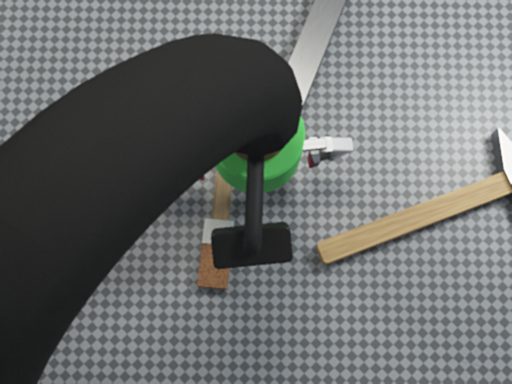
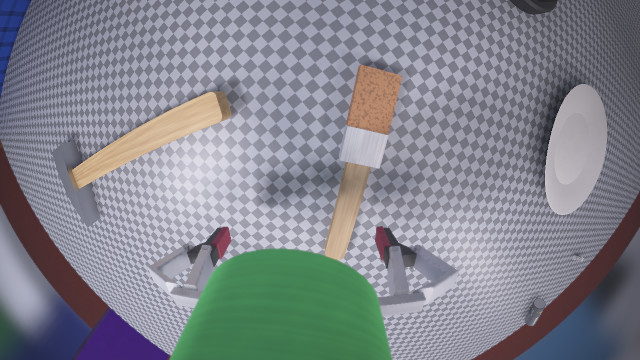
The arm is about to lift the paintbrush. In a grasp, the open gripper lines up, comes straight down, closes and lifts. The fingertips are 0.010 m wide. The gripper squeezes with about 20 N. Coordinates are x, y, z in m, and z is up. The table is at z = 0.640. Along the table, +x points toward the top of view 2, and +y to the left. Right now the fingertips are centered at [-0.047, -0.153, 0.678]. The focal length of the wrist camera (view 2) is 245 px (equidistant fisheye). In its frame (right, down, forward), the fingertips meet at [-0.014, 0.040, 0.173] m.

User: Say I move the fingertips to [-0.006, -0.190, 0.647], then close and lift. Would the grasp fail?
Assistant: No

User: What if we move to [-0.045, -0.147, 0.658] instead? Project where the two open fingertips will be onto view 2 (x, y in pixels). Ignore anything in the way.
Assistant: [231, 219] and [364, 218]

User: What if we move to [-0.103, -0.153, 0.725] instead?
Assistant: [227, 329] and [376, 332]
